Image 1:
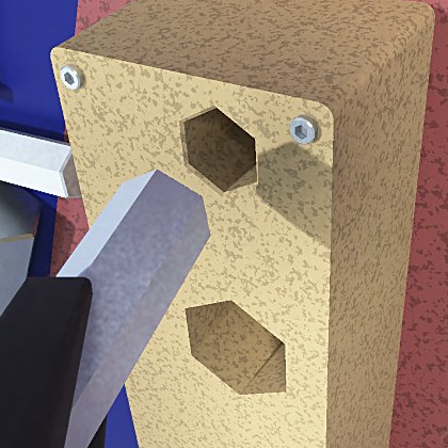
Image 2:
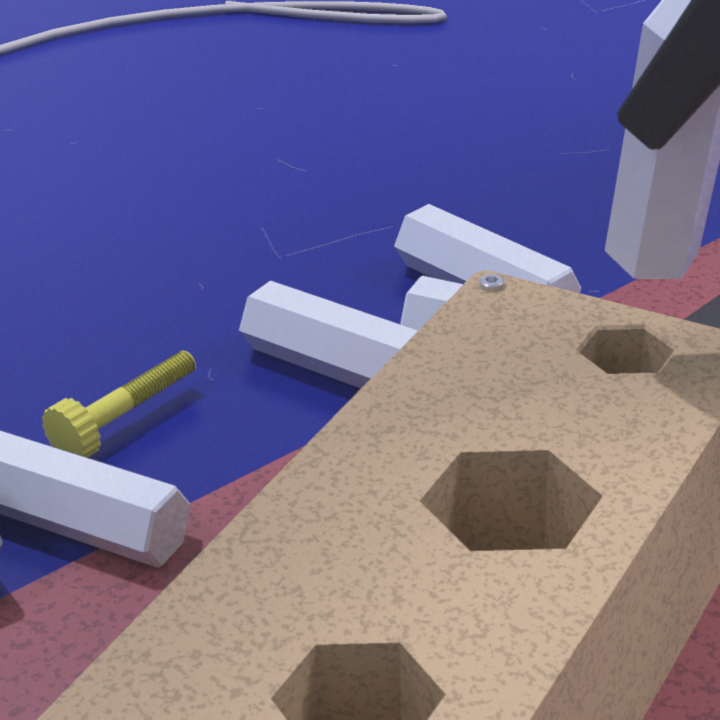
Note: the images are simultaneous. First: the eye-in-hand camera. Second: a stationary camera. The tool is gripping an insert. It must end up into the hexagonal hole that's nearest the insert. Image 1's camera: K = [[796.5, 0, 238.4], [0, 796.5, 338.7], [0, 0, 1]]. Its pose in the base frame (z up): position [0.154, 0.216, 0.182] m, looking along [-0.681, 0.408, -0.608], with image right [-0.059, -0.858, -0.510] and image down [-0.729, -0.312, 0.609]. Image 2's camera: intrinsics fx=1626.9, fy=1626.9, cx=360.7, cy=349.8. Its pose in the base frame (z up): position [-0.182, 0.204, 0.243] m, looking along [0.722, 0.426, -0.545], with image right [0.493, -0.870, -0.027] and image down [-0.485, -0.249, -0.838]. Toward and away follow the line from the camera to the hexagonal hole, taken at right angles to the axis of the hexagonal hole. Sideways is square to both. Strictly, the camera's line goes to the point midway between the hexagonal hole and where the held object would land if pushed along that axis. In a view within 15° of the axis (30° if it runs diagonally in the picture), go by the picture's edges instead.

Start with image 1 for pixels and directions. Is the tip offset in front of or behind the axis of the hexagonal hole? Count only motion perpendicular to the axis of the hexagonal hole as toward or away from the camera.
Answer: in front
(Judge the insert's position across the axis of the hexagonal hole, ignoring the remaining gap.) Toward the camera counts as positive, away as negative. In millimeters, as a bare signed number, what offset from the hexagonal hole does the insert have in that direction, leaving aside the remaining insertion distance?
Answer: 3
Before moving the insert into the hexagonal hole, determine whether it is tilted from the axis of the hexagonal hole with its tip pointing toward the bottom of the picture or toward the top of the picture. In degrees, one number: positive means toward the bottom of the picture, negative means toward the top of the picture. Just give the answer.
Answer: -11
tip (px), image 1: (168, 206)
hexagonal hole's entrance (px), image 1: (218, 153)
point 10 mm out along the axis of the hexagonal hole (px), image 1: (190, 178)
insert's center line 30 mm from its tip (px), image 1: (87, 332)
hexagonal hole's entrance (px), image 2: (627, 348)
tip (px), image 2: (651, 254)
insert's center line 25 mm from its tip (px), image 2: (672, 147)
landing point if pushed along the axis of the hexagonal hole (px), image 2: (643, 349)
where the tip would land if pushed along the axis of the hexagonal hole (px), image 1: (231, 150)
